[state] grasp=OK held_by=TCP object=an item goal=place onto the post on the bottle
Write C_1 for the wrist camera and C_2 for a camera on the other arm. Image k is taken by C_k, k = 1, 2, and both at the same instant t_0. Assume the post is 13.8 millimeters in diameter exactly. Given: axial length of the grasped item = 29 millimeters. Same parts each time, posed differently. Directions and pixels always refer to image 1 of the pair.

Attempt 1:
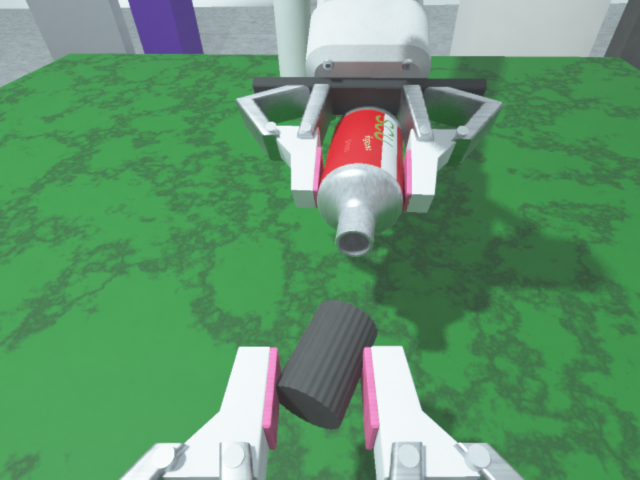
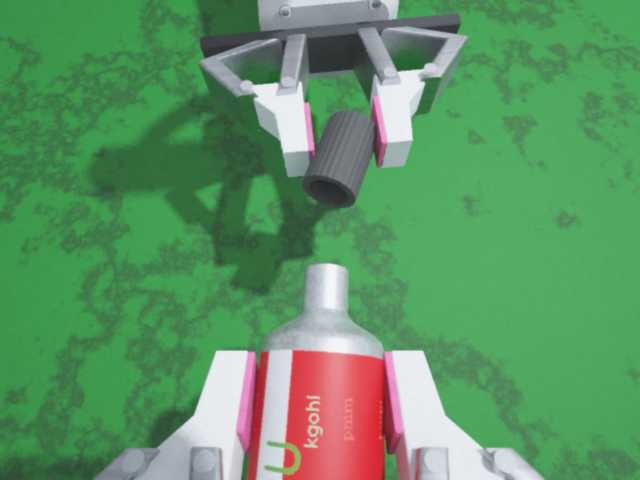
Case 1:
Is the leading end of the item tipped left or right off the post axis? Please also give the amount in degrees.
Right, 16 deg

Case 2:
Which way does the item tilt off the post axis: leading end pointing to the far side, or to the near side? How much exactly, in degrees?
Near side, 2 deg

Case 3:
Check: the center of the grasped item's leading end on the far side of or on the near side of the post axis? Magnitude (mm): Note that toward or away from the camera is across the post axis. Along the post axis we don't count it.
Far side, 4.3 mm

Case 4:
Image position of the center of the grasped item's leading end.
(347, 321)

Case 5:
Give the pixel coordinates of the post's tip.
(354, 244)

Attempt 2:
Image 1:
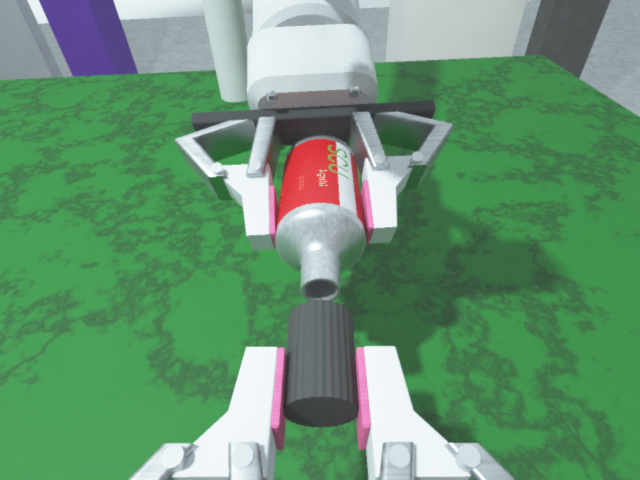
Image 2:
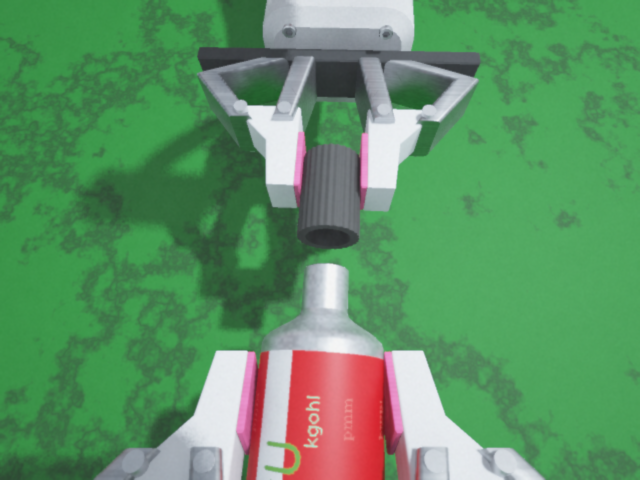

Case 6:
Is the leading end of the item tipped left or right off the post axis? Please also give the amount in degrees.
0 deg

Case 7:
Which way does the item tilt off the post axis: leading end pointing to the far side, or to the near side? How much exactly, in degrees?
0 deg

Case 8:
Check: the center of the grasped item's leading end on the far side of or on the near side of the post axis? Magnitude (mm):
0.0 mm

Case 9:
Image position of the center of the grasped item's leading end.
(320, 318)

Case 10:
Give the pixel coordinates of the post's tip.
(320, 291)

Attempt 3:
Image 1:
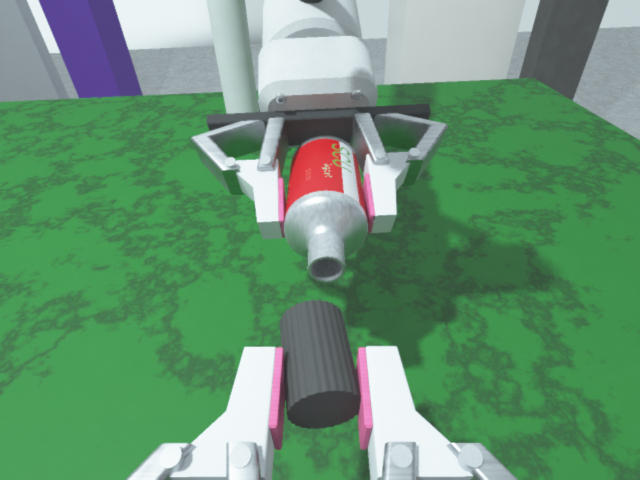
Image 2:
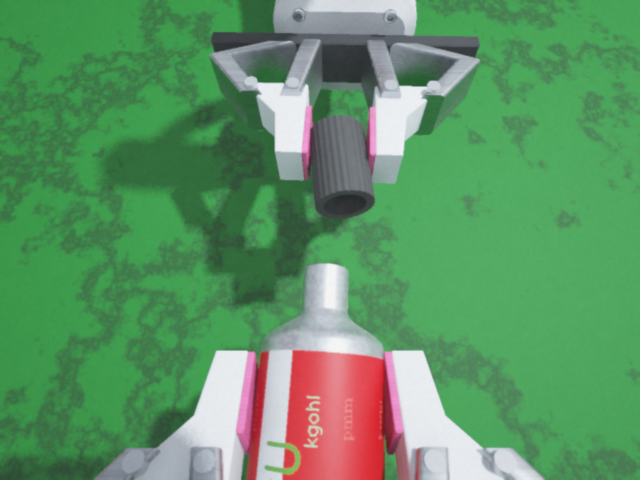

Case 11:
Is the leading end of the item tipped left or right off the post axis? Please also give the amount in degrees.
Left, 8 deg

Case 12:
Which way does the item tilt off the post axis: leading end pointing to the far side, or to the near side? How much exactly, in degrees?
0 deg

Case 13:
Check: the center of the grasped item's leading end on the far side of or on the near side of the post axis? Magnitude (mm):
0.0 mm

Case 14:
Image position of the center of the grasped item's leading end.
(311, 321)

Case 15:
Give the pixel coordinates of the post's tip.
(326, 270)

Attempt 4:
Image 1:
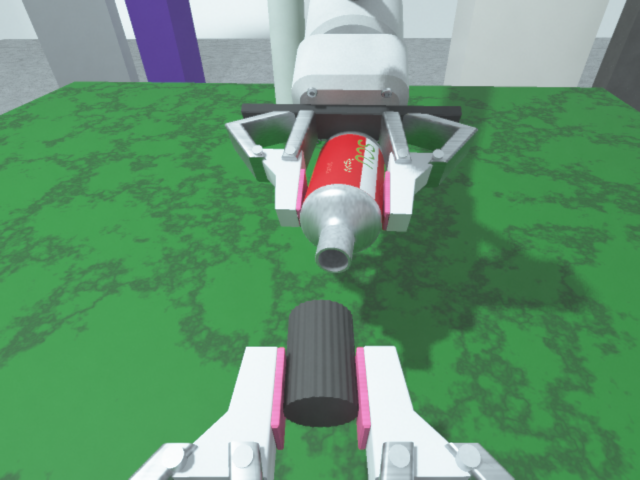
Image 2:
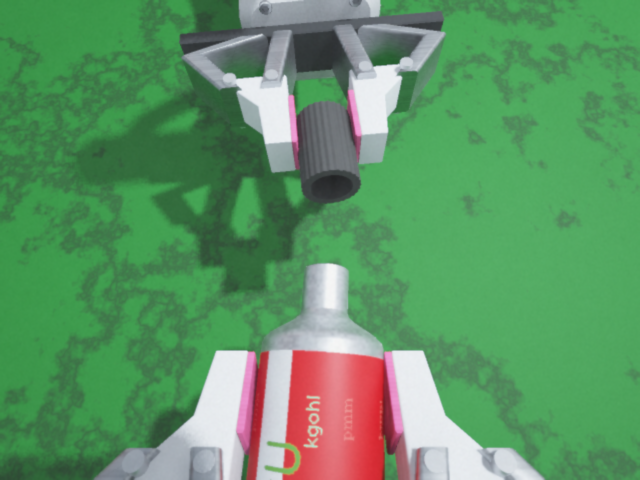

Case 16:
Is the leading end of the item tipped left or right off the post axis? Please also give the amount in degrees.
Left, 9 deg

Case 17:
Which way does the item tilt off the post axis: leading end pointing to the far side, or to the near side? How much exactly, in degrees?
Near side, 2 deg

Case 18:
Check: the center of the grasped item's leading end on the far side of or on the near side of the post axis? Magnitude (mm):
Near side, 1.6 mm

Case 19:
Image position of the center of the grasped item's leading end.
(320, 318)

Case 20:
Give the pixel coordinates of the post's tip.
(333, 260)
